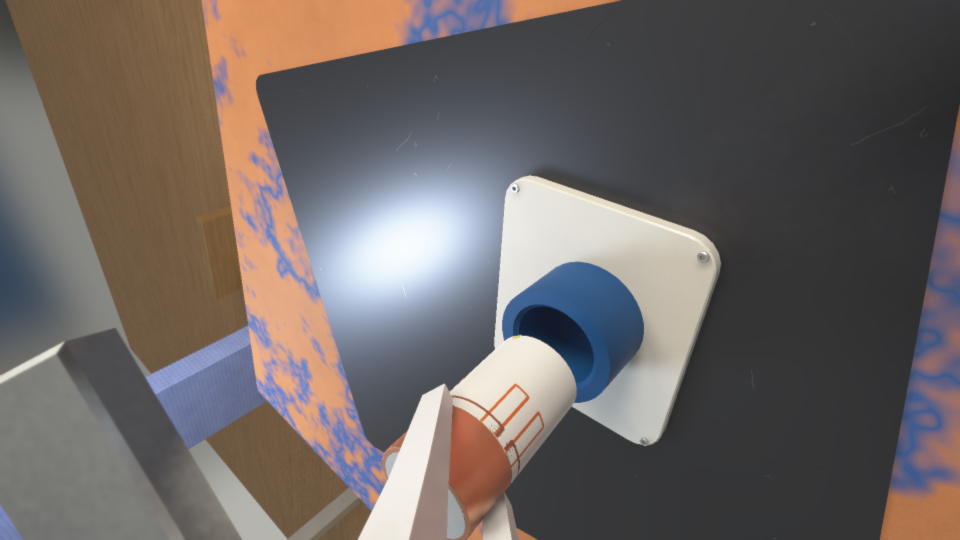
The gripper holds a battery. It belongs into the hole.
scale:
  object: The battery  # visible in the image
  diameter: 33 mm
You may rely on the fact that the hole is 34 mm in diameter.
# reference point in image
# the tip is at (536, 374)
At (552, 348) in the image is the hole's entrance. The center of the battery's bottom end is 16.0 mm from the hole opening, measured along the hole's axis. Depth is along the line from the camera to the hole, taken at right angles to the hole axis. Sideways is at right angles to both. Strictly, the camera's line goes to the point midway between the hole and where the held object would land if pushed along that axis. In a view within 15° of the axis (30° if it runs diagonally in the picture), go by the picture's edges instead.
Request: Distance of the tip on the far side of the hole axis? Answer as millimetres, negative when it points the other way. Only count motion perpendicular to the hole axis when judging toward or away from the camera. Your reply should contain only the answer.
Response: -1.5
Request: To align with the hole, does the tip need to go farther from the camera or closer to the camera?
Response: farther
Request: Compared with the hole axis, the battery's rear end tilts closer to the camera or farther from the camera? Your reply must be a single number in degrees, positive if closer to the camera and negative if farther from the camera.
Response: 1
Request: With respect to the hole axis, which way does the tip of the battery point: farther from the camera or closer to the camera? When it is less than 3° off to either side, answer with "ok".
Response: ok
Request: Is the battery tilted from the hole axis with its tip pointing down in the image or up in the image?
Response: up
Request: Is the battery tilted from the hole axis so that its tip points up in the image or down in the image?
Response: up
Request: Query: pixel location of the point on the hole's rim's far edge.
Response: (531, 367)
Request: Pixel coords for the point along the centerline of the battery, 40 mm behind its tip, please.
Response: (468, 447)
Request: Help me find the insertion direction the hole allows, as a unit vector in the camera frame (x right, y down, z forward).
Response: [0.64, -0.40, 0.66]
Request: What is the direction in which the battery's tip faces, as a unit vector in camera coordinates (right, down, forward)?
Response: [0.59, -0.43, 0.68]
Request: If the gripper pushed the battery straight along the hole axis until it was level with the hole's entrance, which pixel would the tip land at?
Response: (559, 352)
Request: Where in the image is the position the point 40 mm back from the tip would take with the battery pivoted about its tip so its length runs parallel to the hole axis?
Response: (463, 442)
